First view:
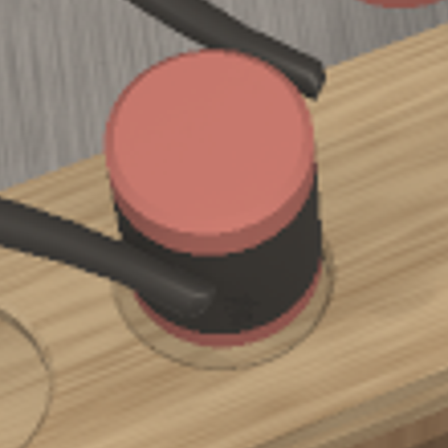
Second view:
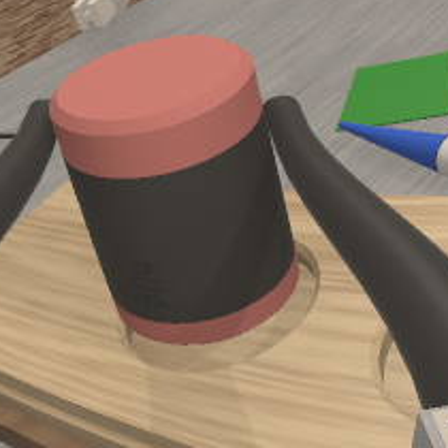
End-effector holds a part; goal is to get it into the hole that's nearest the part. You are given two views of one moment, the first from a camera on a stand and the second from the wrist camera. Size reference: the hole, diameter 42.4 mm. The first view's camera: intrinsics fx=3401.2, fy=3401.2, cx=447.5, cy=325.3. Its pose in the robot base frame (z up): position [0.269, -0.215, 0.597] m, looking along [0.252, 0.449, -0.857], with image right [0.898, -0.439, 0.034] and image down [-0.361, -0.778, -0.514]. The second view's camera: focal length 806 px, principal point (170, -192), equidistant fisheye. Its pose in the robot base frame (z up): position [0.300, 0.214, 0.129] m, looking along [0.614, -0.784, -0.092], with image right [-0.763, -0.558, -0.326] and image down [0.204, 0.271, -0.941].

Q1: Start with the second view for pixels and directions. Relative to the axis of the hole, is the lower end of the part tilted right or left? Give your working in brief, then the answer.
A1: Lower end at (208, 289)
50 mm back along its center line: (151, 89)
If it were straight, that would be at (126, 97)
The difference has a component of 26.6 px right
At about 5.33 px/mm, that's 26.6 / 5.33 = 5.0 mm
Its top leans asin(5.0 / 50) = 6° that way, so its lower end points left
=> left

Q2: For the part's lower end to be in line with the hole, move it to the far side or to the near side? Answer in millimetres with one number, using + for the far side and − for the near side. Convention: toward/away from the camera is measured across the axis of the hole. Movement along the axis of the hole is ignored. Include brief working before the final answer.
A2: The second view: lower end at (208, 289), hole at (216, 297)
The first view: lower end at (225, 263), hole at (222, 273)
Let g be the gap along the axis, d the offset away from the second view's camera, and s the offset to the right in the second view
s ≈ -0.9 mm
In the second view it looks 2.3 mm out along the axis: 0.78 g + 0.63 d = 2.3
In the first view it looks 0.6 mm across the axis (right is positive): 0.94 d - 0.34 s = 0.6
Solving: g = 2.7 mm, d = 0.3 mm
=> -0.3

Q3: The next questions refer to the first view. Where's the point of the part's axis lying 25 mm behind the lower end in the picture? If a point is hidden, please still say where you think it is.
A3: (217, 205)

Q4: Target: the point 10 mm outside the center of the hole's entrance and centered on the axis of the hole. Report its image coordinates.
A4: (221, 246)

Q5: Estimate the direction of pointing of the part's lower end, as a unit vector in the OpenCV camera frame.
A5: [0.00, 0.43, 0.90]

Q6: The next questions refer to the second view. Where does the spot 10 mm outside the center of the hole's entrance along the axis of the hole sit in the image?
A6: (201, 264)

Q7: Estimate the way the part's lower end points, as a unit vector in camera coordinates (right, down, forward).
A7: [0.23, 0.97, 0.08]

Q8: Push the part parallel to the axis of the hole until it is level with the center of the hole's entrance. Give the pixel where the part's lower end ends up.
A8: (212, 297)

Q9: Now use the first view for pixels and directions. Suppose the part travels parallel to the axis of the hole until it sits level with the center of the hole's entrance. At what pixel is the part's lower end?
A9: (225, 270)

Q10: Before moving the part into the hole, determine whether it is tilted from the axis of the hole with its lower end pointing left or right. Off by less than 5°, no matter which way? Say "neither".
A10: neither
